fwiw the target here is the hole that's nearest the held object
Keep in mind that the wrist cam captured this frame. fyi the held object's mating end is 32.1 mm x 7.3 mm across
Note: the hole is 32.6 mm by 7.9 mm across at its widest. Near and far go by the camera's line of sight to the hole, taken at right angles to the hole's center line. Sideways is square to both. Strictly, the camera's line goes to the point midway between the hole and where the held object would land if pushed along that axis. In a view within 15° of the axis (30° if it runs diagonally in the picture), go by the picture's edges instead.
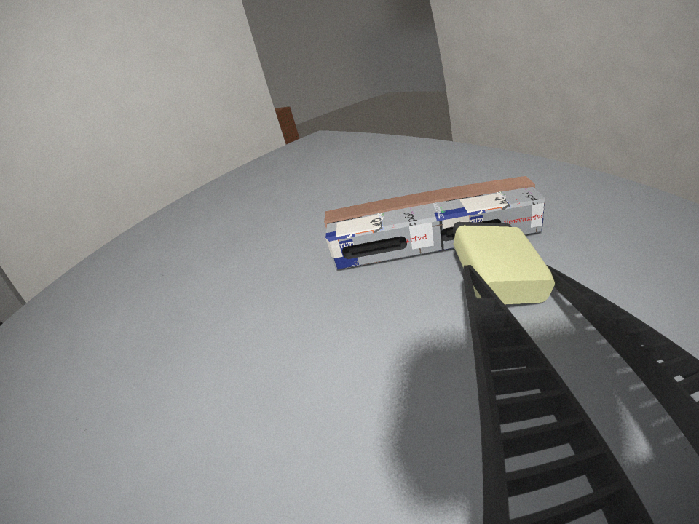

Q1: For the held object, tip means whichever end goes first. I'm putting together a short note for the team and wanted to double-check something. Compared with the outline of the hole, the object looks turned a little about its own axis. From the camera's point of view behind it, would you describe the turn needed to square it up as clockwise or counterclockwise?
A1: Counterclockwise
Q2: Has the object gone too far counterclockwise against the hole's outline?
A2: No
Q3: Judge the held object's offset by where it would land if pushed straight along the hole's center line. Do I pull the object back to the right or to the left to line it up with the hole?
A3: left
